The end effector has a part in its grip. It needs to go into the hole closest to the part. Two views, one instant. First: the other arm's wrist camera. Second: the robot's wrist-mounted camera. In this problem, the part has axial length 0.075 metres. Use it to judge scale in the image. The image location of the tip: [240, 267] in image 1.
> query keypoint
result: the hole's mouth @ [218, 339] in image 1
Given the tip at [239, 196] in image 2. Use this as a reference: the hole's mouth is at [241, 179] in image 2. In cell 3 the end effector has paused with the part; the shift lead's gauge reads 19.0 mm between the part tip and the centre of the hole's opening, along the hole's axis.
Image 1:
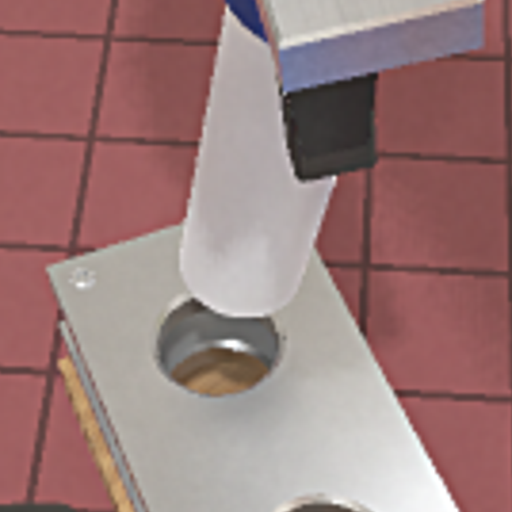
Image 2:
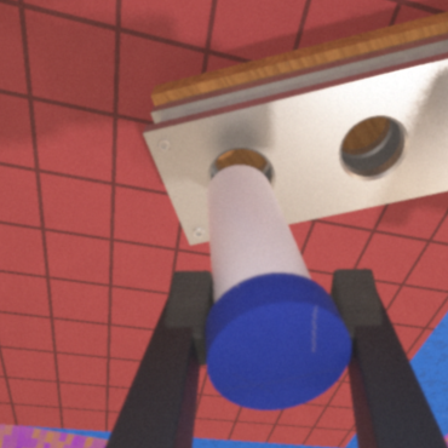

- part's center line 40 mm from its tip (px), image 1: [280, 115]
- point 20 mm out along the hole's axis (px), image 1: [214, 272]
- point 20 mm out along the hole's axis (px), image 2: [242, 209]
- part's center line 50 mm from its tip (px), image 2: [260, 281]
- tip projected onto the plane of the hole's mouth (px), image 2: [238, 168]
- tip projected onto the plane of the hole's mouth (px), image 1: [241, 331]
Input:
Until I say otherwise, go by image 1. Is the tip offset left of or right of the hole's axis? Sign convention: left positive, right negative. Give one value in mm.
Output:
-4.4
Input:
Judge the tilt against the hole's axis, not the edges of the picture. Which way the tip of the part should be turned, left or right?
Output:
It should be turned to the right.
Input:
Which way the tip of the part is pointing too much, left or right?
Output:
It points too much to the left.
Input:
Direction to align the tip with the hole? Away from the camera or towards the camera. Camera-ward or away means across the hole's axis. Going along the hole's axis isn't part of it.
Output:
towards
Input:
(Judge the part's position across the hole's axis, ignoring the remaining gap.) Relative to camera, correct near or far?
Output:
Near
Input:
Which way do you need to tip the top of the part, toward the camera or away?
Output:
away
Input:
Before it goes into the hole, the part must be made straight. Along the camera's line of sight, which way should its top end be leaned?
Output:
Away from the camera
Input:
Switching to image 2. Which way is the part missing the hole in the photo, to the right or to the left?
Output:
It's missing it to the left.
